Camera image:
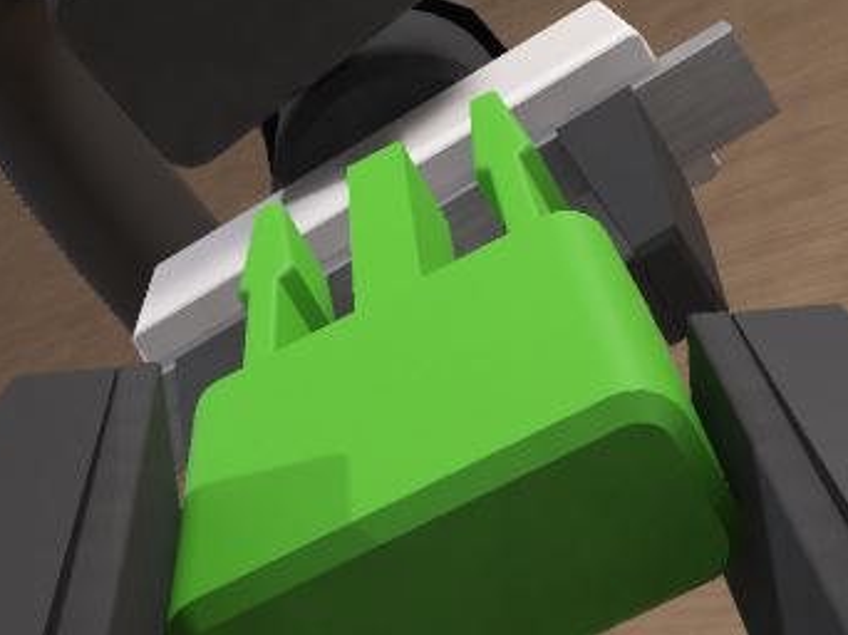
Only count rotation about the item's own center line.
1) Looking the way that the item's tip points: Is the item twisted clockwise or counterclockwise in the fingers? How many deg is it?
Counterclockwise, 23°

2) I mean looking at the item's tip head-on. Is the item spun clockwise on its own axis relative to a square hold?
Yes

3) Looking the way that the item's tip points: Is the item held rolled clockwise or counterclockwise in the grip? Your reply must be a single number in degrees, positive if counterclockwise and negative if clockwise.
23

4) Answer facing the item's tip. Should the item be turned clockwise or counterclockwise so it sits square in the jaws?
Counterclockwise
